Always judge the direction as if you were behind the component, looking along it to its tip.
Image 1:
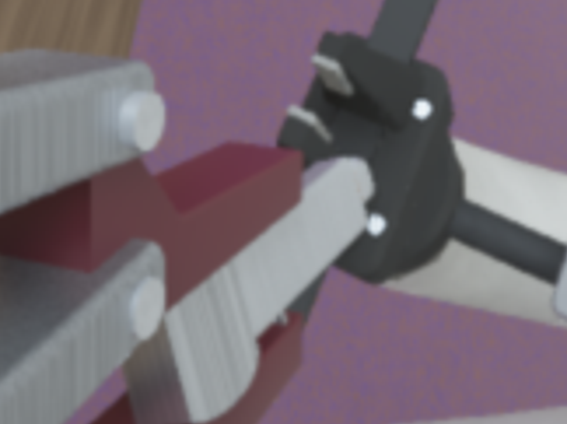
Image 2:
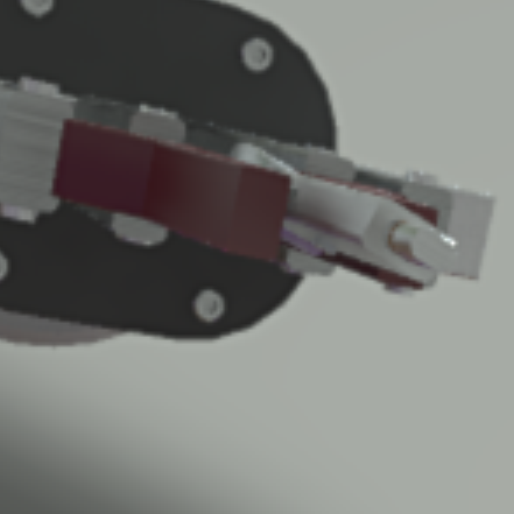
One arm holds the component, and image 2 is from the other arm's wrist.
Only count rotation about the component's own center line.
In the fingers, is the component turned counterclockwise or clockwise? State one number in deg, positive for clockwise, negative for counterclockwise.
-18
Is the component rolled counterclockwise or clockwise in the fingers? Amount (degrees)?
18 deg counterclockwise
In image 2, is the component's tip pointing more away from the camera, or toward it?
toward
